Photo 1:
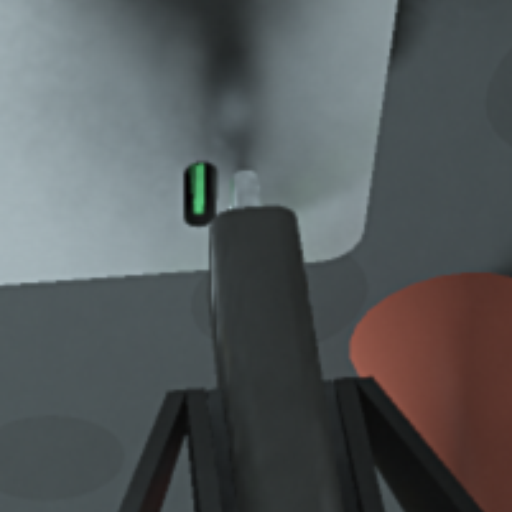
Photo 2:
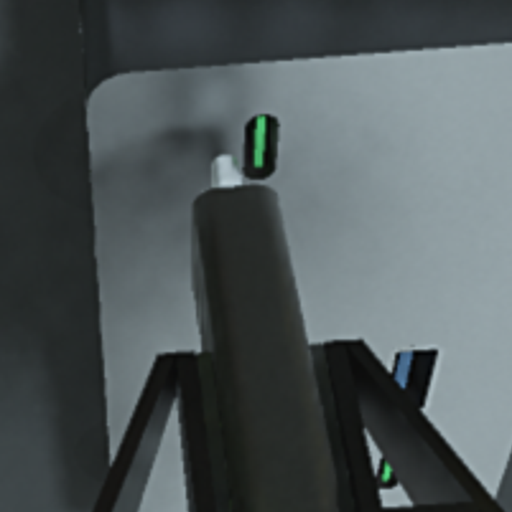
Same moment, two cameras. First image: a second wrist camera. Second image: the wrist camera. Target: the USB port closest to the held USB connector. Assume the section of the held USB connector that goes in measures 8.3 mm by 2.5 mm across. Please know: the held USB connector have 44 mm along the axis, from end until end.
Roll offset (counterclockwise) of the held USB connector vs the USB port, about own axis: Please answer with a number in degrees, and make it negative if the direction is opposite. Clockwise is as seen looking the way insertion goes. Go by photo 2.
0
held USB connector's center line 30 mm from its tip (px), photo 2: x=268, y=441

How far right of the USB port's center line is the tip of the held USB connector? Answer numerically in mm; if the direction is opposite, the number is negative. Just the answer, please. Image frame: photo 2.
-4.0

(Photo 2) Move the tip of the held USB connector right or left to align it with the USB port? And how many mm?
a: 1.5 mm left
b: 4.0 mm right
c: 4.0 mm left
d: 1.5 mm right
b
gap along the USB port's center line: 2.6 mm
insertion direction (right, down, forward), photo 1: [-0.03, -0.80, 0.60]
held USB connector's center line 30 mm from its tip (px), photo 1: x=279, y=473
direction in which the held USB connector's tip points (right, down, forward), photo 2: [-0.04, -0.77, 0.63]
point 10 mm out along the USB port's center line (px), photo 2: x=274, y=226

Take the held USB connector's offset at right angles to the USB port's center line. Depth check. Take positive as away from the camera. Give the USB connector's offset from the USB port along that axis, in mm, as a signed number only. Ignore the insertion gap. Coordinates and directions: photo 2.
+1.3

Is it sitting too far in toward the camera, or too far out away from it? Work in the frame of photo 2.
Too far out away from it
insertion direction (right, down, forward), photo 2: [-0.03, -0.80, 0.60]
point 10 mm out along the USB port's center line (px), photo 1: x=210, y=274
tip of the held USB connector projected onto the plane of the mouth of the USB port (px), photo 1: x=240, y=178

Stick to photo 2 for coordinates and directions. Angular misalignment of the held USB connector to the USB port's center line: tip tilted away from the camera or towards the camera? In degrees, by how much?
away, 2 degrees

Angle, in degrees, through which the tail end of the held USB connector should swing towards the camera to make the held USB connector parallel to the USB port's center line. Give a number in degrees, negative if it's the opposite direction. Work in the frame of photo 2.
-2
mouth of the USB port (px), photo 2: x=260, y=148
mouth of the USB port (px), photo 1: x=200, y=195
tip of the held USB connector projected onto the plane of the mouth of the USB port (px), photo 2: x=220, y=164
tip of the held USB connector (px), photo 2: x=223, y=184
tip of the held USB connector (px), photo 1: x=243, y=198

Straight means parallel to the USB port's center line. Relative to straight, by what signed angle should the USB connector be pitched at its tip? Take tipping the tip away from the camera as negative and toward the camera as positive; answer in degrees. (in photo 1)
-2°

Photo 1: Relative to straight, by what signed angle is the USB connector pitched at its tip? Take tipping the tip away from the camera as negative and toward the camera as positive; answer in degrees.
+2°
